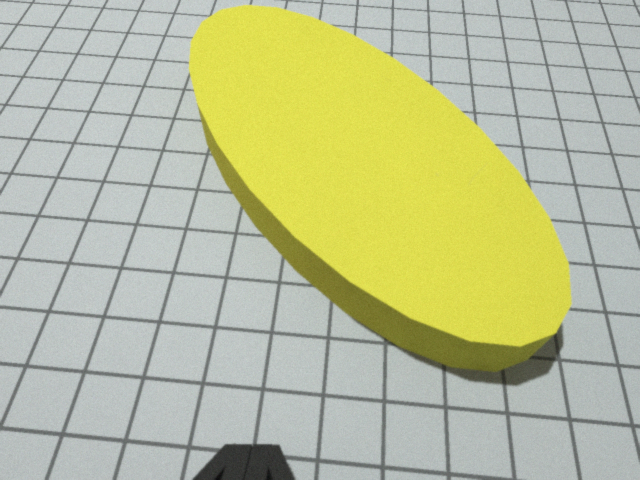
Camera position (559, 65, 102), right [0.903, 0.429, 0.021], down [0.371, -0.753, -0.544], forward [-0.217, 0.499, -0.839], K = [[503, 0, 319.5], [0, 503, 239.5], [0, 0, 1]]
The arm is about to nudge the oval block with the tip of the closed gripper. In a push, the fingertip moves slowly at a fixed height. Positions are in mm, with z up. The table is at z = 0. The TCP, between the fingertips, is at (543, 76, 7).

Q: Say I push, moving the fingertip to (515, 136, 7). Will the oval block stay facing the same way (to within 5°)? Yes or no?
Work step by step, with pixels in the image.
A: The push goes from (252, 454) to (274, 166).
In the image, it goes mostly up.
The center of mass is at (349, 156).
The push's line passes left of the center of mass.
Pushing up, left of the center of mass, turns it clockwise.
Answer: No
